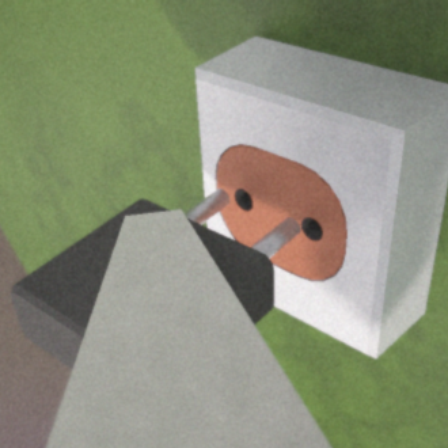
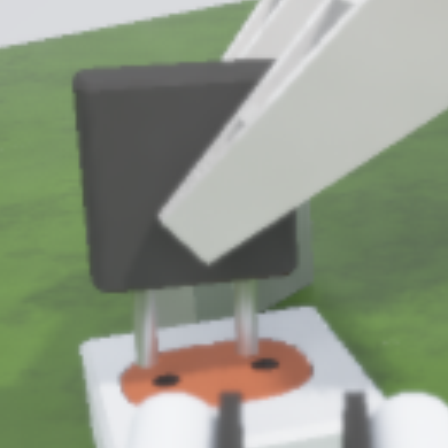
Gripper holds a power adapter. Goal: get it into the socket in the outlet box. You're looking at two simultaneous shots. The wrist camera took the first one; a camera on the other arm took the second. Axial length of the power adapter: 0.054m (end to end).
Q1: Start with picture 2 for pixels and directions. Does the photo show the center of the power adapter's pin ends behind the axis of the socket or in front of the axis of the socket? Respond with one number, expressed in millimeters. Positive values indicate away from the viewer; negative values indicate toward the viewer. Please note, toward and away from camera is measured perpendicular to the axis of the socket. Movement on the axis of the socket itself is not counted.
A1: 0.9

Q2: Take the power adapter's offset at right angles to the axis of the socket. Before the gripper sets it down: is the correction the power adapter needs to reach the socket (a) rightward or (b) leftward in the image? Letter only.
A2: a

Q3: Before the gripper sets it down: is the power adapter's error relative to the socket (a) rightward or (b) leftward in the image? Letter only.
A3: b

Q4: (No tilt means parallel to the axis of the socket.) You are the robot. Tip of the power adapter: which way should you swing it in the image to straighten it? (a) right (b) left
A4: a

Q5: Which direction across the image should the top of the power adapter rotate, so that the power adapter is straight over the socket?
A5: Left
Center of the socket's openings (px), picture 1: (276, 214)
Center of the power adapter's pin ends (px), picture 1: (257, 210)
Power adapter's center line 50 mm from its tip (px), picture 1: (91, 339)
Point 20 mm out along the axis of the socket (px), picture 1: (214, 258)
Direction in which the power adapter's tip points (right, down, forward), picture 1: [0.69, -0.55, 0.46]
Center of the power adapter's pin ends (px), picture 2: (198, 359)
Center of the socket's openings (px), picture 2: (216, 372)
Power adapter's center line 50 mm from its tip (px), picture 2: (184, 94)
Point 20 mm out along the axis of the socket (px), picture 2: (206, 273)
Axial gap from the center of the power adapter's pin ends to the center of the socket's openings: 2.8 mm
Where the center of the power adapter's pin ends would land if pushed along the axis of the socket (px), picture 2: (199, 372)
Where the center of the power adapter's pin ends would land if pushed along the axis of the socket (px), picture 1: (266, 204)

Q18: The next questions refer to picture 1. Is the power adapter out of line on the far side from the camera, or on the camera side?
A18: On the far side from the camera, 1.1 mm.

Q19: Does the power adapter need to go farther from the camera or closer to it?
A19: Closer to the camera, by 1.1 mm.
